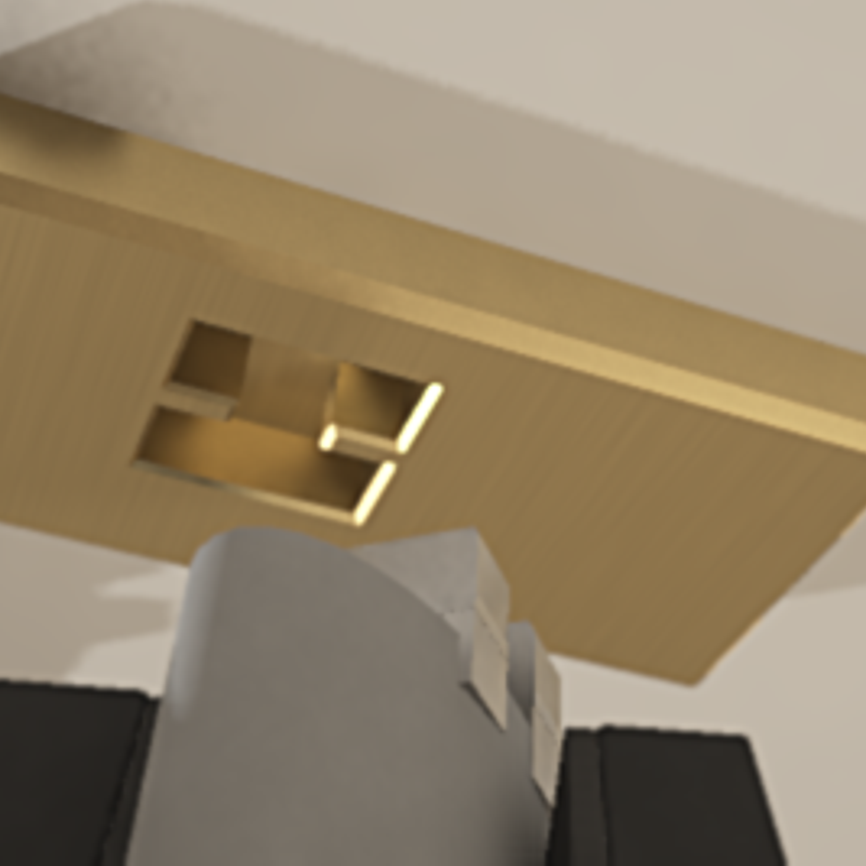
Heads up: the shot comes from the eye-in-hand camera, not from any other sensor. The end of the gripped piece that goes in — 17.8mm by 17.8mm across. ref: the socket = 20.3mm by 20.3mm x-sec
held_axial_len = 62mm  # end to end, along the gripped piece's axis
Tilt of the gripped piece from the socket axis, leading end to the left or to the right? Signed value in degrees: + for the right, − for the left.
+0.1

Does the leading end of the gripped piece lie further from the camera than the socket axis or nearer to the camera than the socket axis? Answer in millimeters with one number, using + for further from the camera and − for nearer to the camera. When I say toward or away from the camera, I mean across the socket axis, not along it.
-15

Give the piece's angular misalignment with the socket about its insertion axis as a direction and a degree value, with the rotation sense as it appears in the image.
anticlockwise 40.1 deg

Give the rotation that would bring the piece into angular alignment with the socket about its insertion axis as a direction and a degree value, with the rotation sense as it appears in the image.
clockwise 40.1 deg

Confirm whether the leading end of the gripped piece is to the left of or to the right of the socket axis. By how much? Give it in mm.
right, 10 mm

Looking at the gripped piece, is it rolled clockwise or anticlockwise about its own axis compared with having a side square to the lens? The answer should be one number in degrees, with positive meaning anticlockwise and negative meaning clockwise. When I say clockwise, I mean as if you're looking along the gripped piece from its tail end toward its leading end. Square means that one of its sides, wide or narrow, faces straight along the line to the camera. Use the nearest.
+23.5
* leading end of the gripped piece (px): [395, 618]
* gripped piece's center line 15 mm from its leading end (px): [374, 850]
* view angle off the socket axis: 53.4°
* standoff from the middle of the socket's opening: 25 mm
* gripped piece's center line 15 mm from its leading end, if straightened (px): [374, 850]
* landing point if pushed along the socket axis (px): [421, 326]
